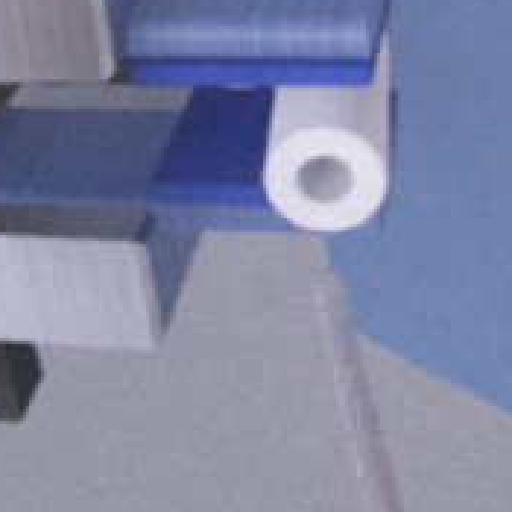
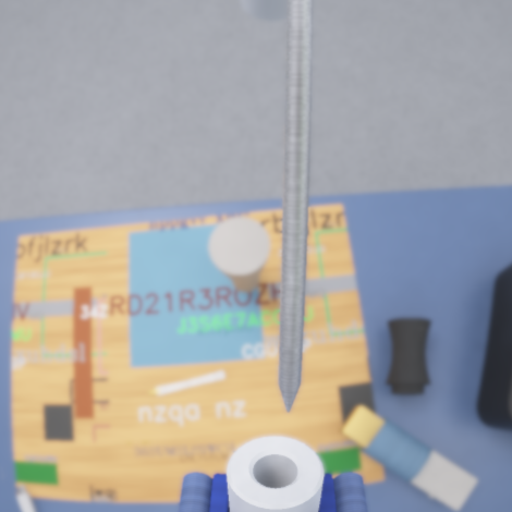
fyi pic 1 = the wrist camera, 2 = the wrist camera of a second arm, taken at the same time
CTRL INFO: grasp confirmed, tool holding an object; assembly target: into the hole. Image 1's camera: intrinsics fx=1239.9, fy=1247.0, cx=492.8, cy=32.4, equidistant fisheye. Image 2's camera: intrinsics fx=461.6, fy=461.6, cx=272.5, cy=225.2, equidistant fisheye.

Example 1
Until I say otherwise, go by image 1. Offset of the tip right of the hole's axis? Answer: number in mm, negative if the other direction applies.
0.1
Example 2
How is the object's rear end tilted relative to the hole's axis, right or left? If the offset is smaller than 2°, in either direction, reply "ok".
right
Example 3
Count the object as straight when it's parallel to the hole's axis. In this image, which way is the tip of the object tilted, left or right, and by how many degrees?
Left, 10 degrees
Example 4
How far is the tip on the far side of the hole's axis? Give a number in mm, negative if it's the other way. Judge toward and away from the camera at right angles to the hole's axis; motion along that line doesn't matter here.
1.2
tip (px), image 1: [322, 257]
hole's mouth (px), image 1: [325, 182]
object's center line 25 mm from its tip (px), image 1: [372, 462]
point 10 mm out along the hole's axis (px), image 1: [321, 247]
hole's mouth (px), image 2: [275, 468]
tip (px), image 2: [288, 411]
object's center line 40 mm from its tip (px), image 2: [300, 7]
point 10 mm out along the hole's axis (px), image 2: [277, 411]
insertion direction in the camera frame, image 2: [-0.02, 0.93, 0.37]
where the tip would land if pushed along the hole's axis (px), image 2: [285, 468]
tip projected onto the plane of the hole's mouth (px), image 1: [326, 193]
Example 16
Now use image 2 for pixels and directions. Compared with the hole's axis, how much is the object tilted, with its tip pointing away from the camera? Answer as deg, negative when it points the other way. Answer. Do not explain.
-10
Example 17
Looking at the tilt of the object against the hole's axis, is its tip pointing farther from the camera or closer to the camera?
closer
